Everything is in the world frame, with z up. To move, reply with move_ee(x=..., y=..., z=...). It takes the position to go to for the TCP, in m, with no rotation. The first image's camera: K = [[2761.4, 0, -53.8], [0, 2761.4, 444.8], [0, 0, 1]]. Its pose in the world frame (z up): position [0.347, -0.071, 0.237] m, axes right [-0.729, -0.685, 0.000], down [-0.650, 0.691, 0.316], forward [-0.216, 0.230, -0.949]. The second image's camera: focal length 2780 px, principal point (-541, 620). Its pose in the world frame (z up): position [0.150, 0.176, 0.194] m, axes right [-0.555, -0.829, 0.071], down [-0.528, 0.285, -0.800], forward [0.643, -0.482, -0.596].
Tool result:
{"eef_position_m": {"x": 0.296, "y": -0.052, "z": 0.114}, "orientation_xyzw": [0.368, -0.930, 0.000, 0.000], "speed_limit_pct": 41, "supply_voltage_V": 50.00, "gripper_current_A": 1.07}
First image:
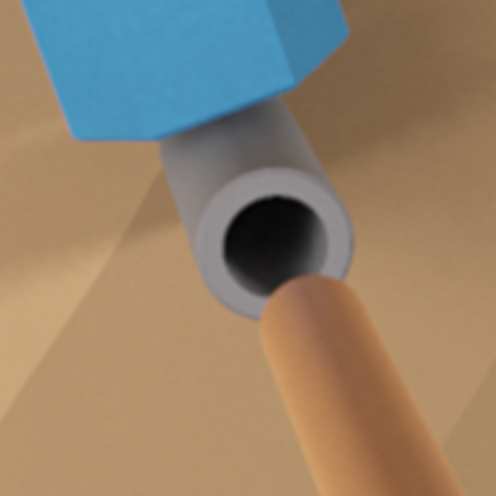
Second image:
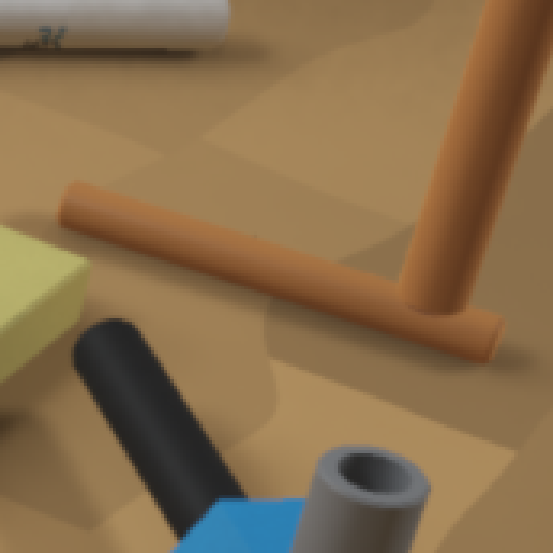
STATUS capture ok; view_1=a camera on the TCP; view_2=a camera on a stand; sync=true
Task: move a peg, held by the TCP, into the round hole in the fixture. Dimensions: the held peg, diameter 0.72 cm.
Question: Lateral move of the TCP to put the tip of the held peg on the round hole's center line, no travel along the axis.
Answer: move_ee(x=0.296, y=-0.052, z=0.114)
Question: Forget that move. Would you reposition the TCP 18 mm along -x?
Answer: move_ee(x=0.278, y=-0.052, z=0.114)
